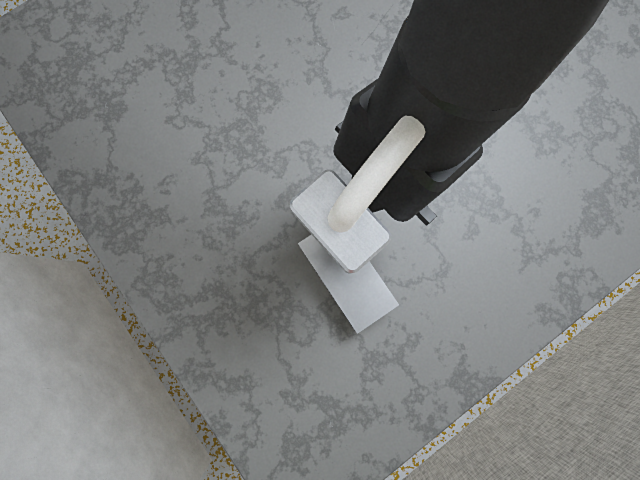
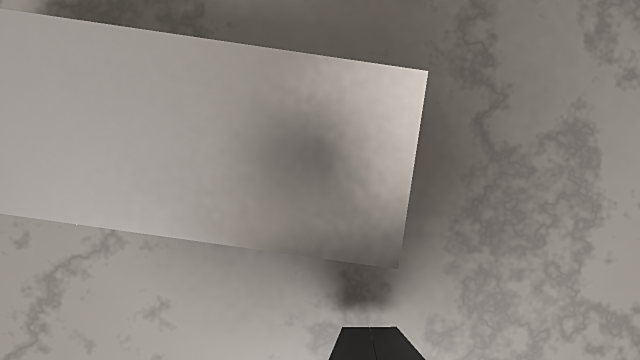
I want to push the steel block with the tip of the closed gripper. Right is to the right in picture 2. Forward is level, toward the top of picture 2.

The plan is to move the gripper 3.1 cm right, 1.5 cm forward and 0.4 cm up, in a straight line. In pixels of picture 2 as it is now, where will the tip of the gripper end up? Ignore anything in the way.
(495, 283)

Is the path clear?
Yes

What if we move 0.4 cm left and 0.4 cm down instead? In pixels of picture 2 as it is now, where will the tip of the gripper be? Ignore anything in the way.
(352, 330)

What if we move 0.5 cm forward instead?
(368, 317)
